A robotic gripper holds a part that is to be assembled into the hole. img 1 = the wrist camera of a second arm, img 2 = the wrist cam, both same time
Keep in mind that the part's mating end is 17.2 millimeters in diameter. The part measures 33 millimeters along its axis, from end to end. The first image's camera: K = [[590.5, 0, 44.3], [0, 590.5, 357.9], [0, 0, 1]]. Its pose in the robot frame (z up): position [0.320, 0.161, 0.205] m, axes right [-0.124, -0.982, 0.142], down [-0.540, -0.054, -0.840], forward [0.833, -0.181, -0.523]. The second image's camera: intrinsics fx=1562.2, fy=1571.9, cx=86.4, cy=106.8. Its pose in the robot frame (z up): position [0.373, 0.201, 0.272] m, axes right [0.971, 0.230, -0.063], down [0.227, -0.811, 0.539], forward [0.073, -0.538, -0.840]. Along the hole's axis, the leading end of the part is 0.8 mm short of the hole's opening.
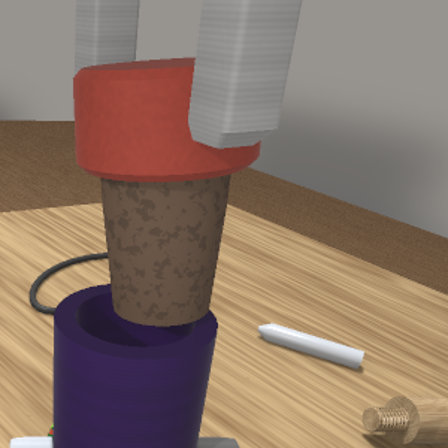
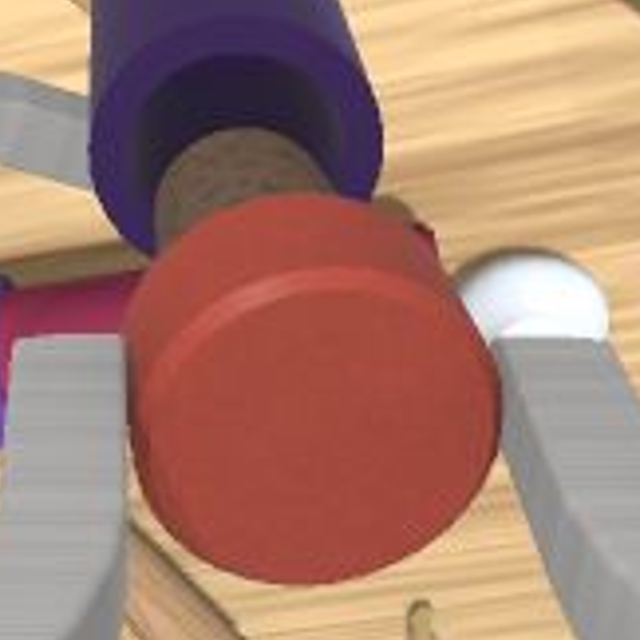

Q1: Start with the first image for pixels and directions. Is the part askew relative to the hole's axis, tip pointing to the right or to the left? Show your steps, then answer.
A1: Tip at (160, 305)
30 mm back along its center line: (167, 91)
If it were straight, that would be at (185, 92)
The difference has a component of 18.0 px to the left
At about 7.99 px/mm, that's 18.0 / 7.99 = 2.3 mm
Its rear end leans asin(2.3 / 30) = 4° that way, so its tip points to the right
Final answer: Right
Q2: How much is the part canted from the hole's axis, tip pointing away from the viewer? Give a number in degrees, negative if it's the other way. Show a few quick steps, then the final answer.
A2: Tip at (160, 305)
30 mm back along its center line: (167, 91)
If it were straight, that would be at (185, 92)
The difference has a component of 1.4 px away from the viewer
At about 1.1 px/mm, that's 1.4 / 1.1 = 1.3 mm
Its rear end leans asin(1.3 / 30) = 2° that way, so its tip points toward the viewer
Final answer: -2
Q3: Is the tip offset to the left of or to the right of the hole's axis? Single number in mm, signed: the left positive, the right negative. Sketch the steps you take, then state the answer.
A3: Tip at (160, 305), hole at (134, 316)
Gap along the axis ≈ 0.8 mm
Pushed straight in, it lands at (160, 310)
Its miss has a component of 24.6 px to the right
Scale that way ≈ 6.67 px/mm
Offset = 24.6 / 6.67 = 3.7 mm
Final answer: -3.7
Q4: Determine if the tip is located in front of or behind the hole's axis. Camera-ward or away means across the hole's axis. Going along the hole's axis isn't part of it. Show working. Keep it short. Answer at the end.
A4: The first image: tip at (160, 305), hole at (134, 316)
The second image: tip at (240, 208), hole at (235, 153)
Let g be the gap along the axis, d the offset away from the first image's camera, and s the offset to the right in the first image
s ≈ 3.7 mm
In the first image it looks 2.0 mm out along the axis: 0.89 g + 0.46 d - 0.01 s = 2.0
In the second image it looks -0.4 mm across the axis (right is positive): 0.74 d - 0.68 s = -0.4
Solving: g = 0.8 mm, d = 2.9 mm
Final answer: Behind
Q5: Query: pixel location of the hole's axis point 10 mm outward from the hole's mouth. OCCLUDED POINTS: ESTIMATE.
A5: (140, 254)
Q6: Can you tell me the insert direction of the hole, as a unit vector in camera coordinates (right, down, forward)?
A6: [0.00, 0.85, 0.53]
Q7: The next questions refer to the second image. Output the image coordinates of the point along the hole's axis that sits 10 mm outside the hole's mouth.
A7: (245, 212)
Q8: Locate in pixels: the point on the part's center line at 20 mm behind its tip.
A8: (284, 333)
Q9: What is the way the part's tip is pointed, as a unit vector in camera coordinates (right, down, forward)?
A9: [-0.06, -0.39, 0.92]
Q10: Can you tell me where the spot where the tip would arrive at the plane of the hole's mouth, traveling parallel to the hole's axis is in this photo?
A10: (239, 203)
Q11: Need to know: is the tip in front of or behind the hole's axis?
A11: Behind
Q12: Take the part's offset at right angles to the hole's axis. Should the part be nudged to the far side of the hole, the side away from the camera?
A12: No
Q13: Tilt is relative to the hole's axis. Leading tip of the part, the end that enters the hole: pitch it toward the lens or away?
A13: Toward the lens
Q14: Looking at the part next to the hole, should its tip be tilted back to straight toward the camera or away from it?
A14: Its tip should be tilted back toward the camera.
